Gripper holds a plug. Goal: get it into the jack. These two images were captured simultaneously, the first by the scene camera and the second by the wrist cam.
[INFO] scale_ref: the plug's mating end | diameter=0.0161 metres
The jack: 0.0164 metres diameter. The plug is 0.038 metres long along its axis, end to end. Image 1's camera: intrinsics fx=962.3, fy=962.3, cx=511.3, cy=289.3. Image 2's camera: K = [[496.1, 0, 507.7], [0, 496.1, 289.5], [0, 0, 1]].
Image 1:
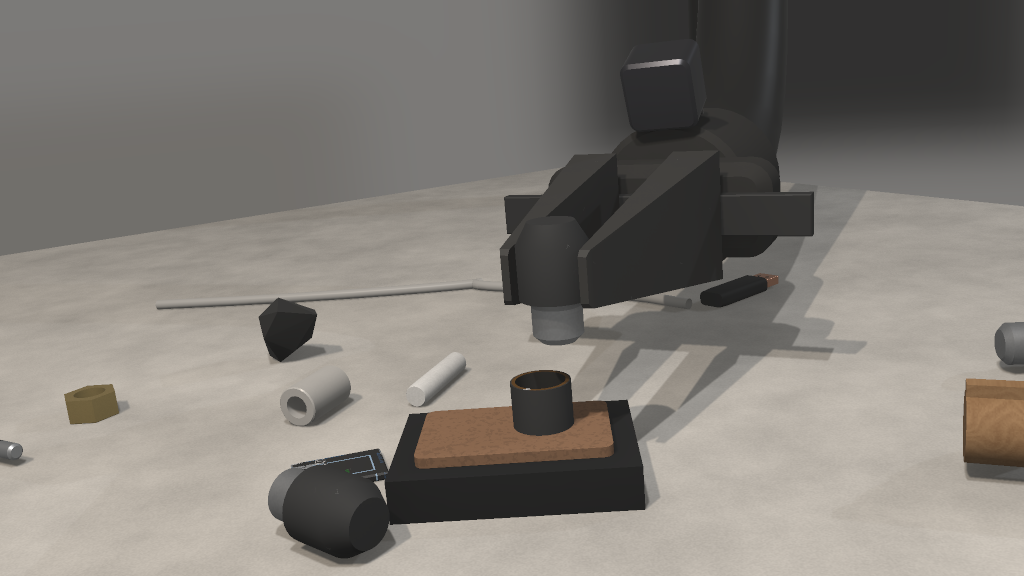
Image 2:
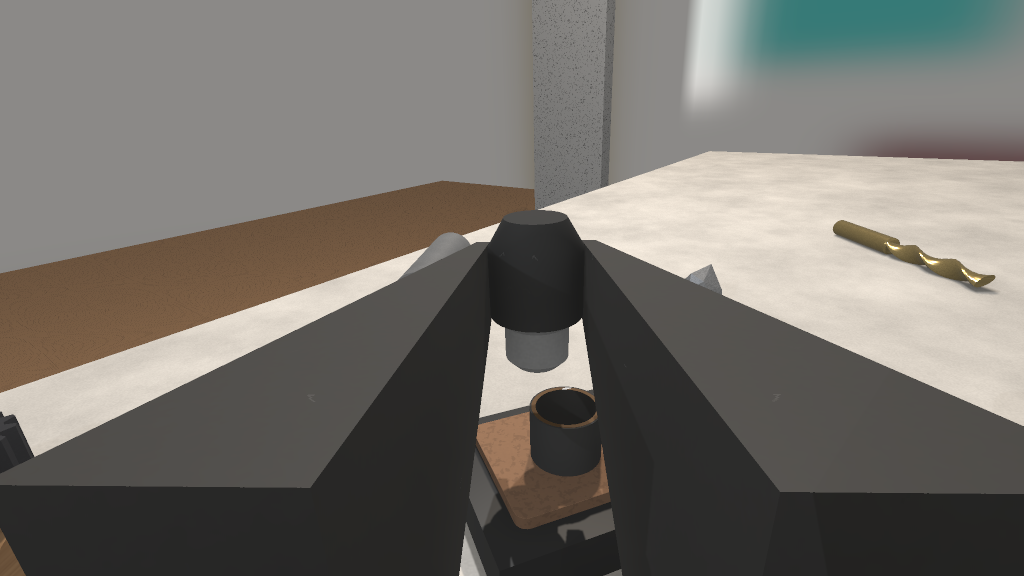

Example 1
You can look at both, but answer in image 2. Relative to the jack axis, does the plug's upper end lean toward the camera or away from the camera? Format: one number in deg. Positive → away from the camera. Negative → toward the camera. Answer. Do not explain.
0.0

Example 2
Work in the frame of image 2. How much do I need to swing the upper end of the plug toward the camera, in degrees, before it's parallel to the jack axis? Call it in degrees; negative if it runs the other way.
0.0
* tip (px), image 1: (559, 340)
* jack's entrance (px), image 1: (540, 380)
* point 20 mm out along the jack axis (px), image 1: (535, 320)
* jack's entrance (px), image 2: (565, 406)
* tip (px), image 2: (537, 361)
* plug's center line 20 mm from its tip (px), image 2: (536, 289)
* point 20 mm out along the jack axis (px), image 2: (566, 339)
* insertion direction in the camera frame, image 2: [0.03, 0.93, 0.36]
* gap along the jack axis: 13.8 mm
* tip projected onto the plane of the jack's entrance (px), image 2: (537, 406)
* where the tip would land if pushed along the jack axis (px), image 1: (562, 381)

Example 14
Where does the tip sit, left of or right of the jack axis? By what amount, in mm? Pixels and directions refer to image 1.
6.9 mm right

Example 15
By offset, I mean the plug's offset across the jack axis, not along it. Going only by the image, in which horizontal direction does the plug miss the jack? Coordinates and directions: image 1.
Rightward

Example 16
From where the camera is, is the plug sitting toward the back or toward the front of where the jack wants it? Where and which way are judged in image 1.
front

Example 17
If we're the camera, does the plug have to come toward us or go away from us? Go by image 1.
away from us
